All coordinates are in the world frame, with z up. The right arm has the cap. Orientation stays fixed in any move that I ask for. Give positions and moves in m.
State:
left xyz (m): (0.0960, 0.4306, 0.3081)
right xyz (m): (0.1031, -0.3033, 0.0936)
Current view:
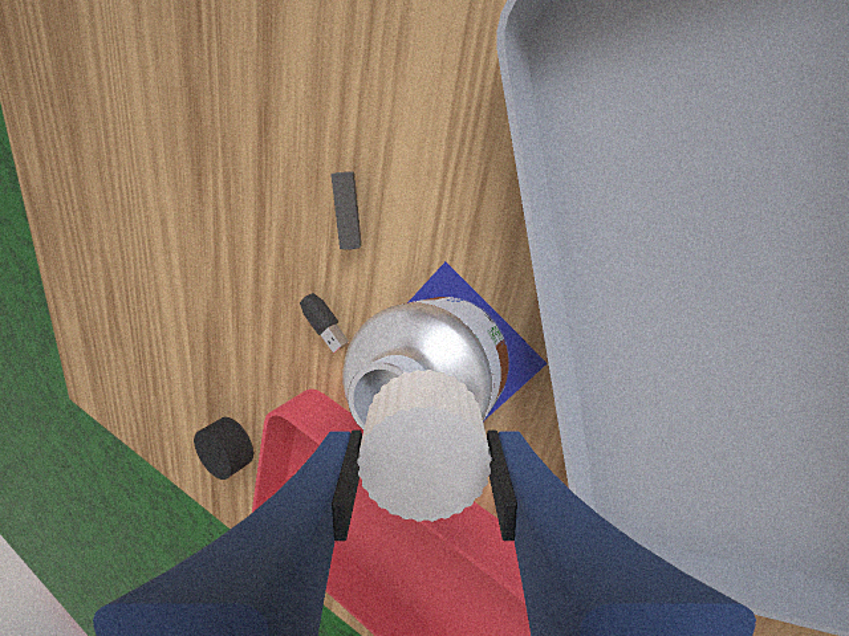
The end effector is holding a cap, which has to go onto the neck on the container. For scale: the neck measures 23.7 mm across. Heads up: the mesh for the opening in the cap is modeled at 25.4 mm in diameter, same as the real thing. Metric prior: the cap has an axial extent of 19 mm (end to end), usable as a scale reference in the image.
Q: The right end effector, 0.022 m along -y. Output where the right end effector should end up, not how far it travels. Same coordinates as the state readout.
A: (0.1031, -0.3253, 0.0936)
